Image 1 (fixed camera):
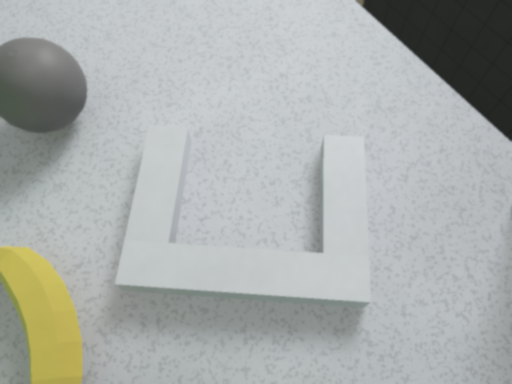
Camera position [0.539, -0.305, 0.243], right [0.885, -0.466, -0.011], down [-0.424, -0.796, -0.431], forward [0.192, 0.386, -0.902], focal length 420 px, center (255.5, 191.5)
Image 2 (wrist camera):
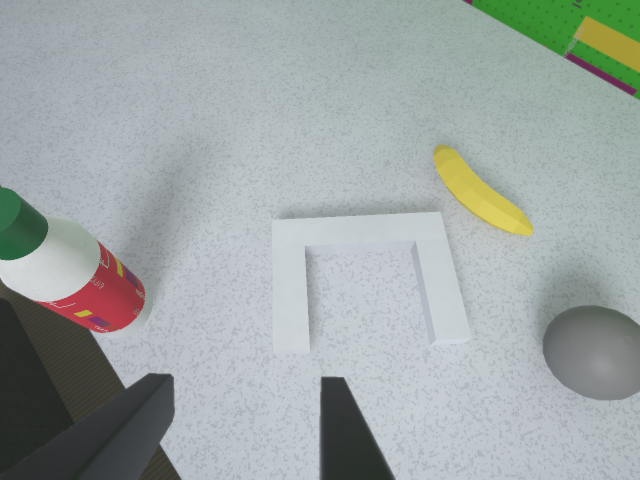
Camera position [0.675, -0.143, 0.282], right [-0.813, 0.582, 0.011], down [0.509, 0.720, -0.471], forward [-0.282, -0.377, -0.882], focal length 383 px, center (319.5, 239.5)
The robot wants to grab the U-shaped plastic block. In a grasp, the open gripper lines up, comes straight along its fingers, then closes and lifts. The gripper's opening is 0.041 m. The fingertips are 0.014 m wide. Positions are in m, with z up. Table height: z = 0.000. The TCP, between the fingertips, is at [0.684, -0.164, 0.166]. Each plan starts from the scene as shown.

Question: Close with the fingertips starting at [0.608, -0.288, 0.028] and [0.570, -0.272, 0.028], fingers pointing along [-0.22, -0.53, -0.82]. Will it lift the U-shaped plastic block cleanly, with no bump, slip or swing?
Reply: No.

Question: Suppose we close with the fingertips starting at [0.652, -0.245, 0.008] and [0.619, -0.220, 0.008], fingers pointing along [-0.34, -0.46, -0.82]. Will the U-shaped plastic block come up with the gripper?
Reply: Yes

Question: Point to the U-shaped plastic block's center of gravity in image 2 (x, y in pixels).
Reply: [361, 264]

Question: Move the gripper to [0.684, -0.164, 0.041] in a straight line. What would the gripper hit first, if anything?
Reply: Nothing

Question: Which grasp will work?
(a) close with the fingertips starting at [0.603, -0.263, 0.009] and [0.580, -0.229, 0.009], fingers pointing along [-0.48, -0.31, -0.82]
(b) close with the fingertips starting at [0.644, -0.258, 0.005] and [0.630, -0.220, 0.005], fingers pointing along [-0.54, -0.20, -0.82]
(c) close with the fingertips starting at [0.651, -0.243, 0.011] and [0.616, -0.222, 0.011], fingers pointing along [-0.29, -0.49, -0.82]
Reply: (c)

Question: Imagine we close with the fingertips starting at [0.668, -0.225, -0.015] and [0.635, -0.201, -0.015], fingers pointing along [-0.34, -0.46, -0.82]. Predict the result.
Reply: A finger hits the table on the way in.
